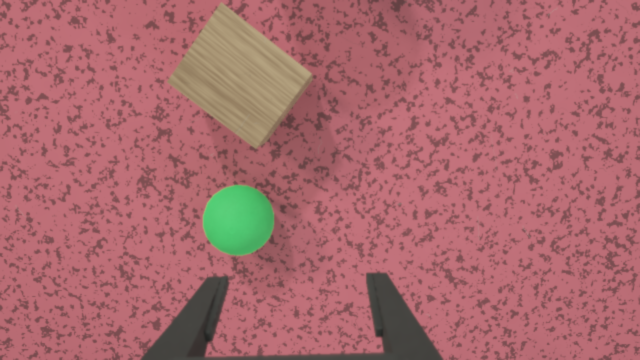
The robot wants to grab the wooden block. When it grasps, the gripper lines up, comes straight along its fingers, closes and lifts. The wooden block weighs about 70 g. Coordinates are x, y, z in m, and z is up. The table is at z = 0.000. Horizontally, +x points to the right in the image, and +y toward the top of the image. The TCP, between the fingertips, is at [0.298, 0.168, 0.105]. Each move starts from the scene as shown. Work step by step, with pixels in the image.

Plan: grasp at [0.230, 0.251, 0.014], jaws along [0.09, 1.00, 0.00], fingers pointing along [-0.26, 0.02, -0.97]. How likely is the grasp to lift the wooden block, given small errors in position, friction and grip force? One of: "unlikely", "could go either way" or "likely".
Open fingertips: [185, 123] and [188, 28]
Their height above the table: 0.014 m
Way in: clear.
The fingers overlap it by 0.031 m from their tips.
They meet a corner or a slope.
That's too steep for friction to hold.
Answer: unlikely

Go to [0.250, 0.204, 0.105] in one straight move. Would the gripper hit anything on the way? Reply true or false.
Path of the gripper's tip: [297, 278] to [167, 188]
Height above the table: 0.105 m to 0.105 m
Nothing is in the way.
Answer: false

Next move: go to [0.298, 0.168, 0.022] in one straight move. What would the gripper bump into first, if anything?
Path of the gripper's tip: [297, 278] to [304, 219]
Height above the table: 0.105 m to 0.022 m
After 0.064 m, a finger hits the ball at [242, 234].
Answer: The ball
